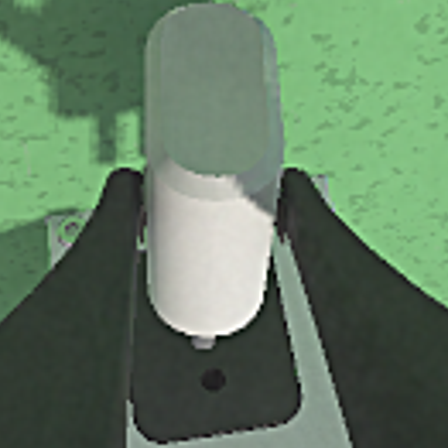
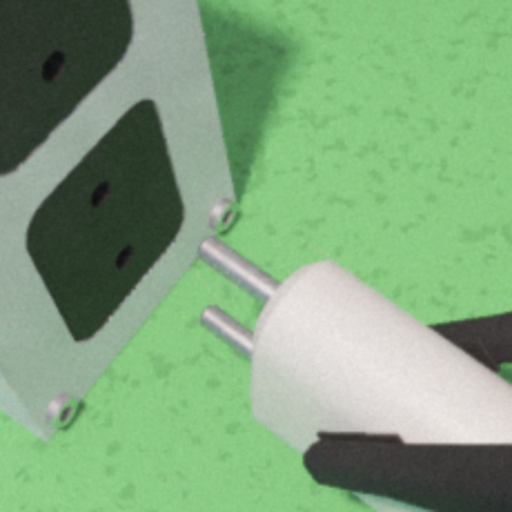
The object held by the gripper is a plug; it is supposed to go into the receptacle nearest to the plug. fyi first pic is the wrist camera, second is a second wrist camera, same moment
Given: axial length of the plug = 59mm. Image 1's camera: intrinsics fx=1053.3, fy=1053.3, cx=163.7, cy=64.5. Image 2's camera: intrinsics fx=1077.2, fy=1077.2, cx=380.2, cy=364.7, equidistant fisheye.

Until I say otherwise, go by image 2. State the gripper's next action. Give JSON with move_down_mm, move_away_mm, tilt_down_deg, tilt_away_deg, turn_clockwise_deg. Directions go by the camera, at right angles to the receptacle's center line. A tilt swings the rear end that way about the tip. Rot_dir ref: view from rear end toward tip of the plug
{"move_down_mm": 0.0, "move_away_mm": 0.1, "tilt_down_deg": -5, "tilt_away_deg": -1, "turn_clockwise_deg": -7}
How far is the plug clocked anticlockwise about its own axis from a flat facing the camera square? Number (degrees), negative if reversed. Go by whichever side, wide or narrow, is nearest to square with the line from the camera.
-27
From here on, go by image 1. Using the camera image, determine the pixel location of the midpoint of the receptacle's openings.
[205, 332]
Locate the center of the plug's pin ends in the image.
[201, 290]
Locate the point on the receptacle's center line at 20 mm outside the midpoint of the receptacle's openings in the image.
[201, 289]
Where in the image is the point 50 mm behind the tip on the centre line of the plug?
[211, 123]
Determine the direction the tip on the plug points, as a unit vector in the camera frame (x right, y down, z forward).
[0.00, 0.65, 0.76]
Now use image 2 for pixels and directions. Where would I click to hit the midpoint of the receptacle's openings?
[113, 227]
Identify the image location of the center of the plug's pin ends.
[205, 281]
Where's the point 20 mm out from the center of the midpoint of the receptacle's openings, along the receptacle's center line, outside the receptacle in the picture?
[206, 281]
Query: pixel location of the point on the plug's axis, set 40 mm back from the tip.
[406, 426]
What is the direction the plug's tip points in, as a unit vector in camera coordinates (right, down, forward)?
[-0.80, -0.57, 0.22]
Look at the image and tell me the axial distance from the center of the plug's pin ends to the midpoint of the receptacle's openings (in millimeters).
19.8 mm
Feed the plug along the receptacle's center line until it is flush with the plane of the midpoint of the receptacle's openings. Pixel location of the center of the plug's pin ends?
[112, 227]
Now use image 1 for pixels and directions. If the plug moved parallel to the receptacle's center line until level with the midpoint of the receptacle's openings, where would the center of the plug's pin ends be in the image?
[206, 333]
